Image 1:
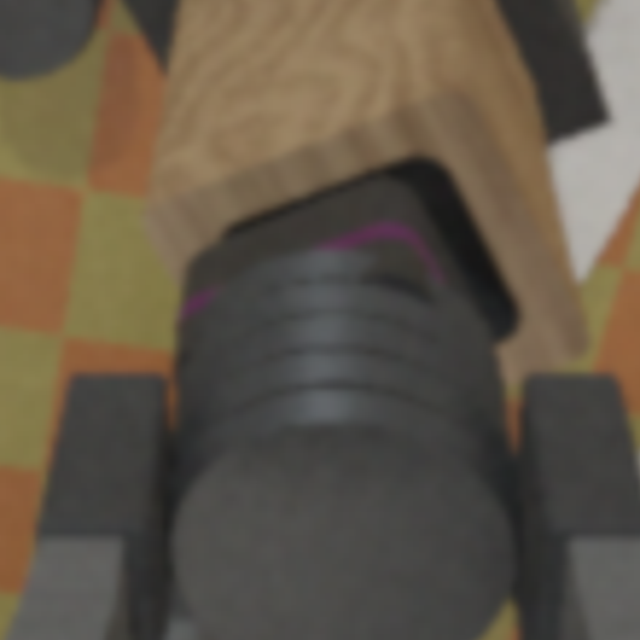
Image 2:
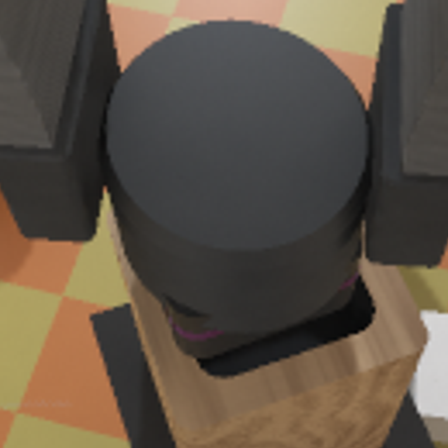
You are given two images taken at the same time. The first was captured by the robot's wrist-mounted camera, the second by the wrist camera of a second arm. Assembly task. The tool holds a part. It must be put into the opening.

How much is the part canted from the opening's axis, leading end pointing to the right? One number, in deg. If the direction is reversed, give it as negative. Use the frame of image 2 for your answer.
0
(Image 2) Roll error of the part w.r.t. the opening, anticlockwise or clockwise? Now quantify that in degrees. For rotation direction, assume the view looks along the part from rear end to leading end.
1 deg anticlockwise
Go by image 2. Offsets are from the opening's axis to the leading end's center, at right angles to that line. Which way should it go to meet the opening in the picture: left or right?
Right
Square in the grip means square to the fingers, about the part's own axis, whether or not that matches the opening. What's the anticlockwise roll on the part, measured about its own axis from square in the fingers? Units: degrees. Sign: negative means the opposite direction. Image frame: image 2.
+26
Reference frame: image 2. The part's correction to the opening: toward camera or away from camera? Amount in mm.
Toward camera, 1 mm.
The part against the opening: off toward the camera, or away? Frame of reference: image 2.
away
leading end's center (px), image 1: [340, 300]
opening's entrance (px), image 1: [370, 284]
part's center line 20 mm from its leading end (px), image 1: [342, 436]
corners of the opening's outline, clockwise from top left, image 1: [202, 233], [437, 143], [533, 333], [309, 414]
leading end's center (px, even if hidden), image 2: [240, 258]
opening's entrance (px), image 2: [263, 274]
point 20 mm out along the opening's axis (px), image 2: [264, 209]
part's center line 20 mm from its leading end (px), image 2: [238, 191]
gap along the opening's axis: 4 mm
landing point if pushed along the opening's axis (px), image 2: [240, 268]
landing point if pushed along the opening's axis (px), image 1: [339, 279]
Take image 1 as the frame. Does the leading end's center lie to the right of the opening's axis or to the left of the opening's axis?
left
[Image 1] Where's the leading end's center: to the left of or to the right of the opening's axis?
left
